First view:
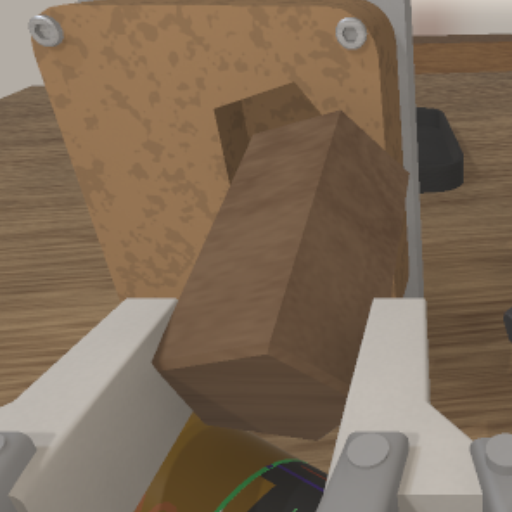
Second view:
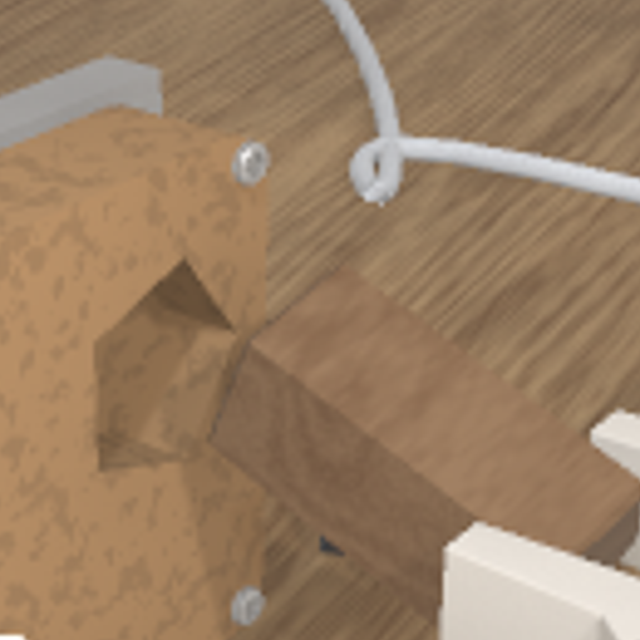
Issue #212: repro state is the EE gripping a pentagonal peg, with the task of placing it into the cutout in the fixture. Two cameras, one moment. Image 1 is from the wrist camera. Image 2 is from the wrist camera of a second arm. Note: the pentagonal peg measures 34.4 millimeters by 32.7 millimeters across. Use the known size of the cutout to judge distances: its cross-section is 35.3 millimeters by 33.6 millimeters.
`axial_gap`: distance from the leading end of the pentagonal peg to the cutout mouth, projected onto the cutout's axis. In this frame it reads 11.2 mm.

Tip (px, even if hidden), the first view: [331, 169]
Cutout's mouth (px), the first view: [281, 153]
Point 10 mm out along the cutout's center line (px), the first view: [266, 167]
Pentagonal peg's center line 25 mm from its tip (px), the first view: [307, 252]
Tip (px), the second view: [282, 356]
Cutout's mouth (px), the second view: [161, 374]
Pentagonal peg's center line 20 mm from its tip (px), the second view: [381, 432]
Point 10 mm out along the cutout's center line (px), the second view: [211, 392]
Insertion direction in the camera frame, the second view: [-0.70, -0.30, 0.65]
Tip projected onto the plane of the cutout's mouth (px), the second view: [225, 337]
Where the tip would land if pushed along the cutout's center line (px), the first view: [343, 153]
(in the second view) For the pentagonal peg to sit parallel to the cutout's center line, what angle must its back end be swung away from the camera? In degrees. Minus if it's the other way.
-13
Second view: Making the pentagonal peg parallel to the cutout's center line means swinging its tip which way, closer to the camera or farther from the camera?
Farther
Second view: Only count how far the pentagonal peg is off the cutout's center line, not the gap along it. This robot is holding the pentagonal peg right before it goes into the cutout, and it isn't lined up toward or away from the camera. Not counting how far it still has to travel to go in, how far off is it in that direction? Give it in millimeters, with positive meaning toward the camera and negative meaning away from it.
-13 mm
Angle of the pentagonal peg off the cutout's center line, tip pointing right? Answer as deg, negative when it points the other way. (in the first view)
-1
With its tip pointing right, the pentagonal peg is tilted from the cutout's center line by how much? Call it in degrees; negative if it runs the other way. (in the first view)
-1
